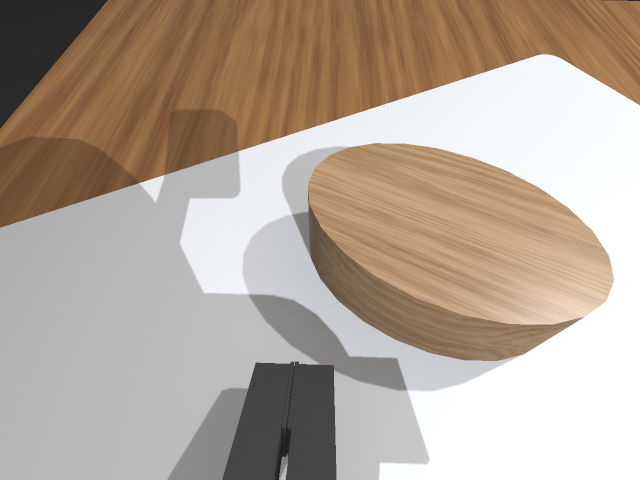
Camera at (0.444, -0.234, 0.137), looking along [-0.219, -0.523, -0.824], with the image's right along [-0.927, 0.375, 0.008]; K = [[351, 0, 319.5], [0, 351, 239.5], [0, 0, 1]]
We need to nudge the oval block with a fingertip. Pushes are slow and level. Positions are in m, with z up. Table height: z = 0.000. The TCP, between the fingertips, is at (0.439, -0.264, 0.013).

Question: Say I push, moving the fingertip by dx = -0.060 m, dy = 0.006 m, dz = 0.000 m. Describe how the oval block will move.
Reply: It slides, and turns counterclockwise by about 15° (seen from above).
